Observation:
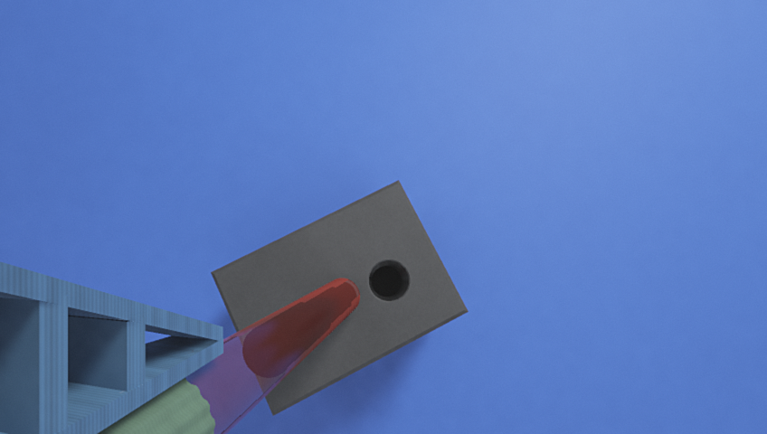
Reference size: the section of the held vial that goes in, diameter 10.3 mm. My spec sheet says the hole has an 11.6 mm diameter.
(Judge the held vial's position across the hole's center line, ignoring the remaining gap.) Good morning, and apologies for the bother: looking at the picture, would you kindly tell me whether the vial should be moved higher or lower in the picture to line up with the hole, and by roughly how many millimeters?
Higher, by 4.2 mm

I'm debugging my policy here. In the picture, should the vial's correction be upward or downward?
Upward

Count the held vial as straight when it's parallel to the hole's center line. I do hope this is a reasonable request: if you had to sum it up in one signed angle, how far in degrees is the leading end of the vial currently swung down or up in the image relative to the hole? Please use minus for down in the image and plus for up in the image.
+9°

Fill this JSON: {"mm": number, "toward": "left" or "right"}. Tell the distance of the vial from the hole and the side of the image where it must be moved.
{"mm": 13.0, "toward": "right"}

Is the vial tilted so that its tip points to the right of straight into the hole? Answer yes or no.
yes

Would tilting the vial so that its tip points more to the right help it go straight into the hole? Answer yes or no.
no
